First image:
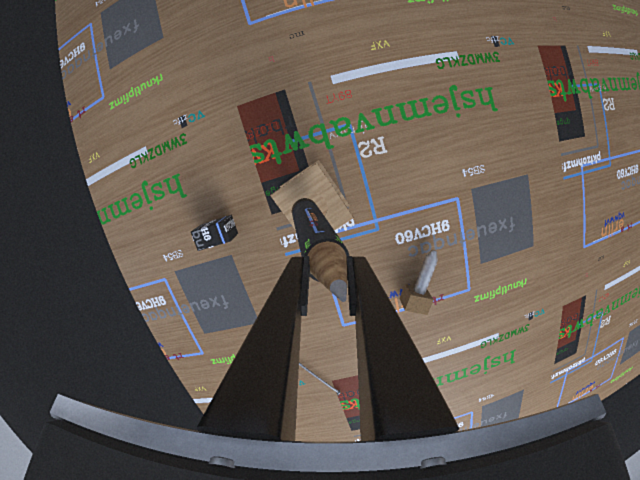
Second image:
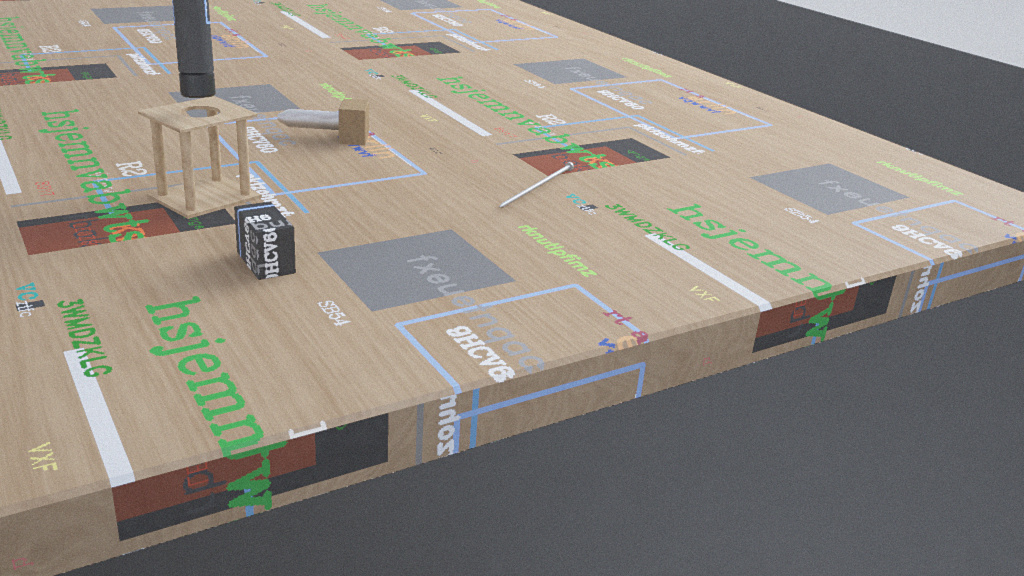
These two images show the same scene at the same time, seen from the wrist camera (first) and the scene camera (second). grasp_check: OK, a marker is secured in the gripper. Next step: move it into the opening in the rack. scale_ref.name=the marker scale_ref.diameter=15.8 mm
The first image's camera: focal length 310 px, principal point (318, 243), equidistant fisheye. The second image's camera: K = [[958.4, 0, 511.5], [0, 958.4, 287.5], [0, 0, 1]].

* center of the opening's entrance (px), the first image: (312, 208)
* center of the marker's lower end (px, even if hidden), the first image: (304, 210)
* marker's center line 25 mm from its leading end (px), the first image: (308, 220)
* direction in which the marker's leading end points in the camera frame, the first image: [-0.13, -0.30, 0.95]
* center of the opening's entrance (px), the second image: (200, 111)
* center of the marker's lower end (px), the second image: (198, 96)
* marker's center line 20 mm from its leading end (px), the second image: (194, 51)
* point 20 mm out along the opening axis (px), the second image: (196, 69)
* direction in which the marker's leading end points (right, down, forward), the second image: [-0.02, 0.95, 0.32]
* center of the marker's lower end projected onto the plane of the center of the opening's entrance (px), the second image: (199, 114)
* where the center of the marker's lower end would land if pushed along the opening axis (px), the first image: (305, 207)
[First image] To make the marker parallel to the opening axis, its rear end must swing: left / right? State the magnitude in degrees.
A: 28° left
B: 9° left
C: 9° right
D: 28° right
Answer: B
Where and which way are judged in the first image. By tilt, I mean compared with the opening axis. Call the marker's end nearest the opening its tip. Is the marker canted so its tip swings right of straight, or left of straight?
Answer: Left
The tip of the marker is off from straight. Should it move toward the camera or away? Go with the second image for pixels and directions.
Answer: away
